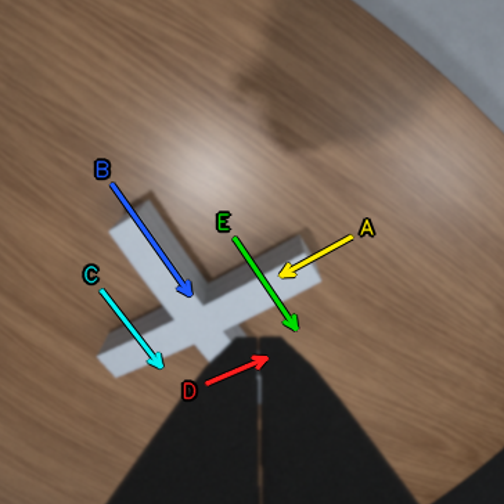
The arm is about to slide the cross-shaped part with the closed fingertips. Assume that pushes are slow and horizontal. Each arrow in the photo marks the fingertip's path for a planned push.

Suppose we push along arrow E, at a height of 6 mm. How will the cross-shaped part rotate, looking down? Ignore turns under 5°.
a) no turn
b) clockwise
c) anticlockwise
b
